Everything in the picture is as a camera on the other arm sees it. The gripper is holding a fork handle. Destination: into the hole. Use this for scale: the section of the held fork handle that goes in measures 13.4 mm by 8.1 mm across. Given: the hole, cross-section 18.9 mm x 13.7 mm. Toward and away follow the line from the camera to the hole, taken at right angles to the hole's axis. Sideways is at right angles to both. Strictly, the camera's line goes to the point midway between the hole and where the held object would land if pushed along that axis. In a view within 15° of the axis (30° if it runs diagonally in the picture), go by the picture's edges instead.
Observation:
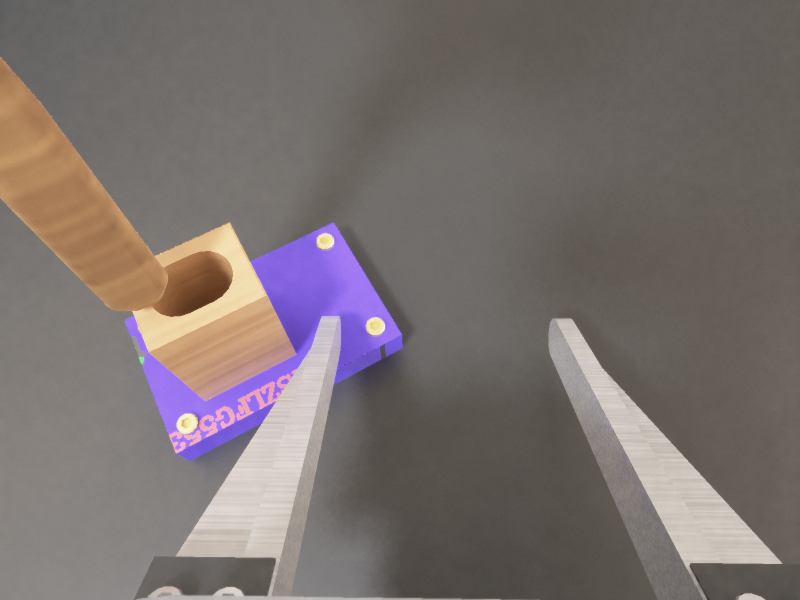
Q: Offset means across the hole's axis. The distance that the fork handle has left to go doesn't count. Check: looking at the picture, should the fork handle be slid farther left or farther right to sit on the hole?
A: Farther right
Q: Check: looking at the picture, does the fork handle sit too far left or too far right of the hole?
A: Too far left
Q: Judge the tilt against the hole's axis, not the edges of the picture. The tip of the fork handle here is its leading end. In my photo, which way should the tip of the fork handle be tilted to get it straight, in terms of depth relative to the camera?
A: Away from the camera
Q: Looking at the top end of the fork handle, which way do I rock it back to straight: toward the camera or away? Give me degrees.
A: Toward the camera, 6°
